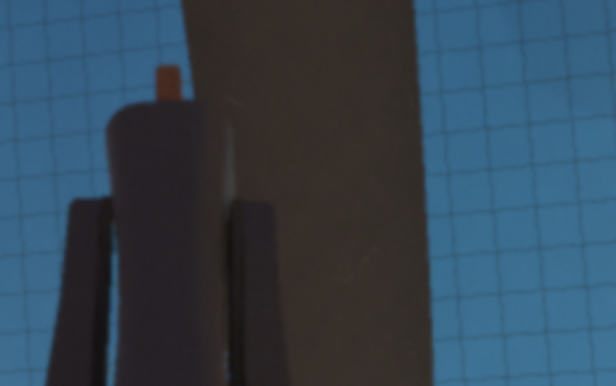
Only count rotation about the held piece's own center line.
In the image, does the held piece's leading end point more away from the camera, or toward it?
away
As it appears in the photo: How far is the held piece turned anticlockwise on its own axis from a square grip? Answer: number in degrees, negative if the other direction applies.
4.4
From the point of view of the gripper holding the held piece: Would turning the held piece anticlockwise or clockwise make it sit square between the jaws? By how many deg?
4.4° clockwise
